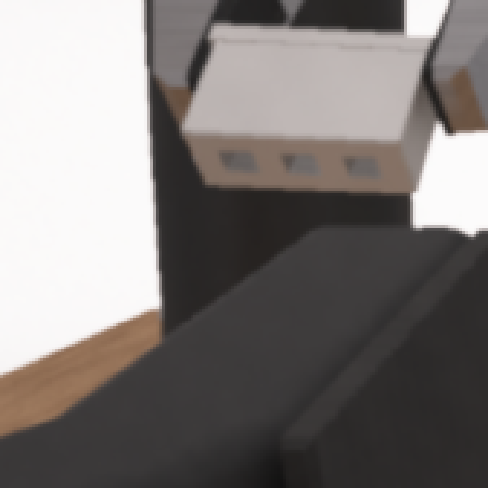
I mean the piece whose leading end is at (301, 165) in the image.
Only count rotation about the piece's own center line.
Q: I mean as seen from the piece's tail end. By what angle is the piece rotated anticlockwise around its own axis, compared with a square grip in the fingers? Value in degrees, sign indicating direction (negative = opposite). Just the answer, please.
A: 6
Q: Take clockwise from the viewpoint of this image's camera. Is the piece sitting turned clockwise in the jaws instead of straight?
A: yes
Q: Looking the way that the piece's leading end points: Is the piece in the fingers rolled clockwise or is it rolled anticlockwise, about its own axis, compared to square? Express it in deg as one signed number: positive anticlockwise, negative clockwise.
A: 6
